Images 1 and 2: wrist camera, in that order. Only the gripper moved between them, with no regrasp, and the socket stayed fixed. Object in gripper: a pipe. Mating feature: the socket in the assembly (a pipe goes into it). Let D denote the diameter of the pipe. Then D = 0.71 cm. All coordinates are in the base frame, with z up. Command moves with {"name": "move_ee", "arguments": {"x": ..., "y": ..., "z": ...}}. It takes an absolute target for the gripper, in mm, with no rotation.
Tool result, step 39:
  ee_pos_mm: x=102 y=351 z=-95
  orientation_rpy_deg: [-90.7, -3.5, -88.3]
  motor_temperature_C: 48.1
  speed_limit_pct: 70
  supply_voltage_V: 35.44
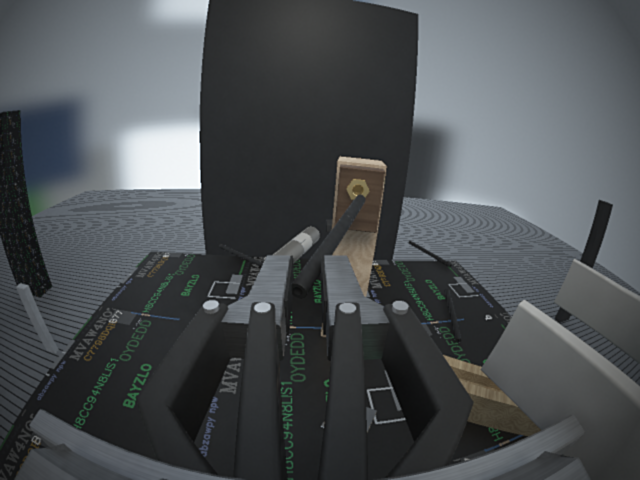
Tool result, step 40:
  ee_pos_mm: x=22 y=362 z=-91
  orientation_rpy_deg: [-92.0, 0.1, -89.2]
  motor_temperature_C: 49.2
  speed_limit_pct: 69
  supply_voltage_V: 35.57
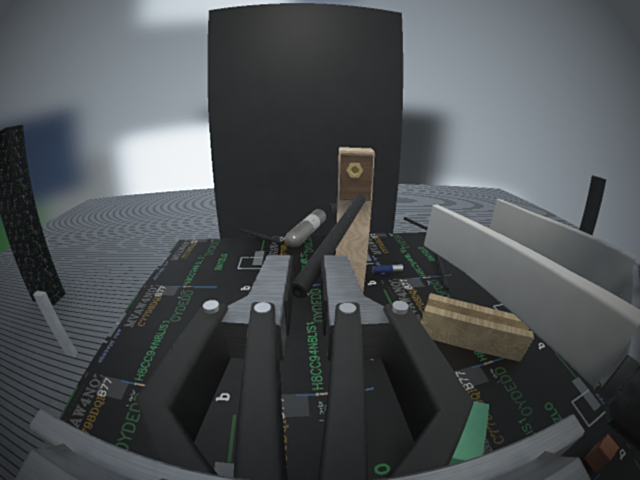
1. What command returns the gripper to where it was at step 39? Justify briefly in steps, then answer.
Now at x=22 y=362 z=-91
Move by x=80 y=-11 z=-4
x: 22 + 80 = 102
y: 362 - 11 = 351
z: -91 - 4 = -95
=> {"name": "move_ee", "arguments": {"x": 102, "y": 351, "z": -95}}
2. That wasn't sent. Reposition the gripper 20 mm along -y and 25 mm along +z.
{"name": "move_ee", "arguments": {"x": 22, "y": 342, "z": -66}}
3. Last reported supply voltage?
35.57 V
